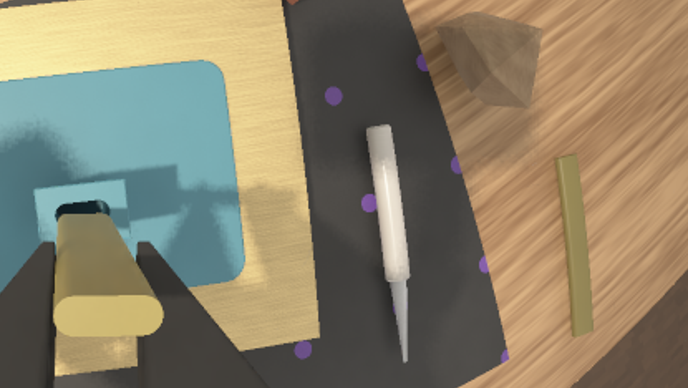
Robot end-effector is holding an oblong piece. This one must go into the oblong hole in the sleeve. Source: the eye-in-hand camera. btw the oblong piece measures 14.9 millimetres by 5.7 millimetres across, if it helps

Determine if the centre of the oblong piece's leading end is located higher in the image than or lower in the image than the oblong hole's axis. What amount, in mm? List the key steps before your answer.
Tip at (84, 224), oblong hole at (82, 213)
Gap along the axis ≈ 13.7 mm
Pushed straight in, it lands at (83, 221)
Its miss has a component of 7.8 px down in the image
Scale that way ≈ 3.45 px/mm
Offset = 7.8 / 3.45 = 2.3 mm
Final answer: Lower, 2.3 mm
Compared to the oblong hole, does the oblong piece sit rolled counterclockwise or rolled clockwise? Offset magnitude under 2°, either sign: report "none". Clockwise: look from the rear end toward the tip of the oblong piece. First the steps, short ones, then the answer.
Across its tip, its midline runs from (57, 224) to (112, 223)
Matched to the oblong hole, that would run from (57, 227) to (112, 220)
So it's rolled about 6° clockwise
Final answer: Clockwise
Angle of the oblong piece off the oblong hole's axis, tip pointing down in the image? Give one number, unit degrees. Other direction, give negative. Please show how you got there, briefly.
Tip at (84, 224)
50 mm back along its center line: (93, 256)
If it were straight, that would be at (91, 238)
The difference has a component of 18.1 px down in the image
At about 4.98 px/mm, that's 18.1 / 4.98 = 3.6 mm
Its rear end leans asin(3.6 / 50) = 4° that way, so its tip points up in the image
Final answer: -4
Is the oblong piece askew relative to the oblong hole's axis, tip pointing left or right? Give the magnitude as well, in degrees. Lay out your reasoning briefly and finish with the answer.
Tip at (84, 224)
50 mm back along its center line: (93, 256)
If it were straight, that would be at (91, 238)
The difference has a component of 1.6 px right
At about 5.01 px/mm, that's 1.6 / 5.01 = 0.3 mm
Its rear end leans asin(0.3 / 50) = 0° that way
Final answer: 0°
